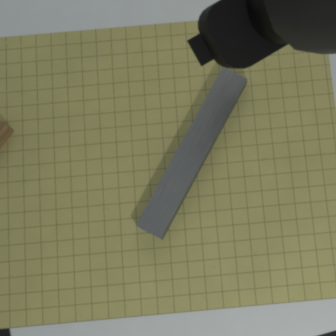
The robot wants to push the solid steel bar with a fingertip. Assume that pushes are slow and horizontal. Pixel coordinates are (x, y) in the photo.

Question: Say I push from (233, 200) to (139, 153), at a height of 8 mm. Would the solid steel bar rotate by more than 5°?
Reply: Yes.

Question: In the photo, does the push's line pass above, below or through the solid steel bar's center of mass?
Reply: Below it
